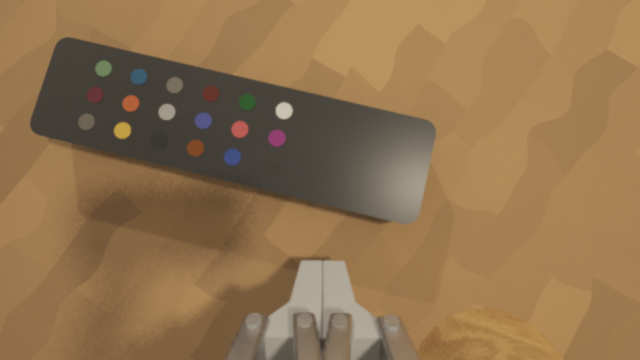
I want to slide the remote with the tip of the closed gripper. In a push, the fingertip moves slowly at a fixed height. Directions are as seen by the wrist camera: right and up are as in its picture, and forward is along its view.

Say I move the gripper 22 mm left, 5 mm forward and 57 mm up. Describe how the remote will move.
It slides, and turns counterclockwise by about 15° (seen from above).

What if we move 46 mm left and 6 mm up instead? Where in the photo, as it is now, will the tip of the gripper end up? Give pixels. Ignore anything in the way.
[213, 257]

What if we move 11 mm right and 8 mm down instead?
[349, 291]
